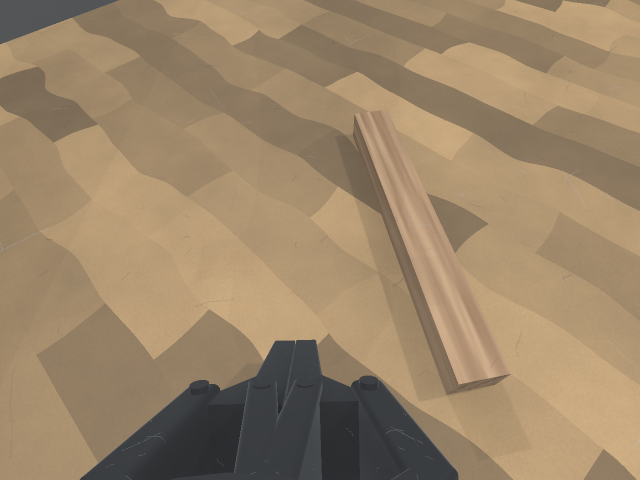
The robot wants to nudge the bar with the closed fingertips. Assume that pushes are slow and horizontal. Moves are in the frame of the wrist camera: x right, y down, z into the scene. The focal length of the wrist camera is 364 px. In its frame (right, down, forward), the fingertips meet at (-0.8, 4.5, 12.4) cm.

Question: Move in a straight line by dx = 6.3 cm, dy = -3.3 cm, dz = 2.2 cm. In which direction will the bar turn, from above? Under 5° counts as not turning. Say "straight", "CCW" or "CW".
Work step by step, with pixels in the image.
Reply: The push goes from (296, 371) to (457, 269).
In the image, it goes mostly right.
The center of mass is at (410, 221). Projected to the push's height, it's at (411, 217).
The push's line passes below the center of mass.
Pushing right, below the center of mass, turns it counterclockwise.
Answer: CCW

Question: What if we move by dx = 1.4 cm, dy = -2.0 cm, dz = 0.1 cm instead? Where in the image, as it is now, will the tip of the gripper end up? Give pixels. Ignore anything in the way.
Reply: (338, 311)
